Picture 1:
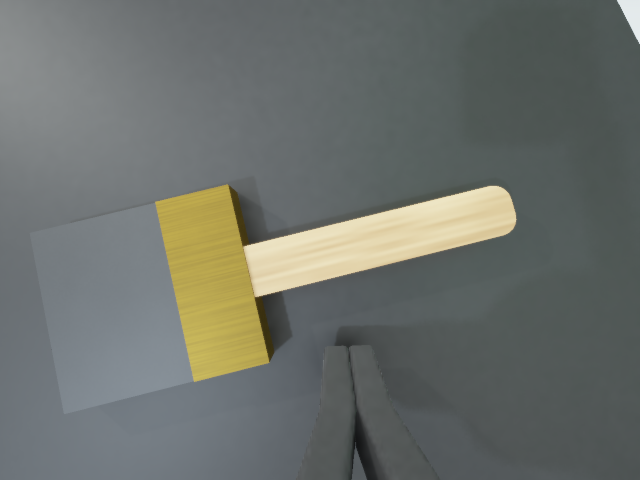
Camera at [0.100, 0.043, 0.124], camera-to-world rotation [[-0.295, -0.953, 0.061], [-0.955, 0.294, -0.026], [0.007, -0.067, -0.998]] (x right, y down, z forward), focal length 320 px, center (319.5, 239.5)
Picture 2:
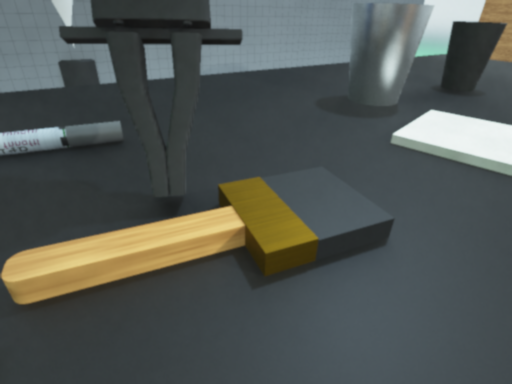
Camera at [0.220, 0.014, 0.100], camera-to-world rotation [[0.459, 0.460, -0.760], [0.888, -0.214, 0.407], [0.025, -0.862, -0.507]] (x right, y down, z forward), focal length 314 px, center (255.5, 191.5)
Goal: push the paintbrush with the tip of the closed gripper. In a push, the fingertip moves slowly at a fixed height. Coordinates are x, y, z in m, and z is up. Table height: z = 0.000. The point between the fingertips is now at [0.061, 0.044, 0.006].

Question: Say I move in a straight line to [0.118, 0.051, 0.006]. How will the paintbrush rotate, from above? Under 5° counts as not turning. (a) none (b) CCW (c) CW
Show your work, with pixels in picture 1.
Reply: The push goes from [347, 366] to [282, 219].
In picture 1, it goes mostly up.
The center of mass is at [231, 276].
The push's line passes right of the center of mass.
Pushing up, right of the center of mass, turns it counterclockwise.
Answer: b

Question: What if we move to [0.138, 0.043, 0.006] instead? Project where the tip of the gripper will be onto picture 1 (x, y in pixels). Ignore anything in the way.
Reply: [287, 164]

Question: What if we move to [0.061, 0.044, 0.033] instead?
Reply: [357, 399]
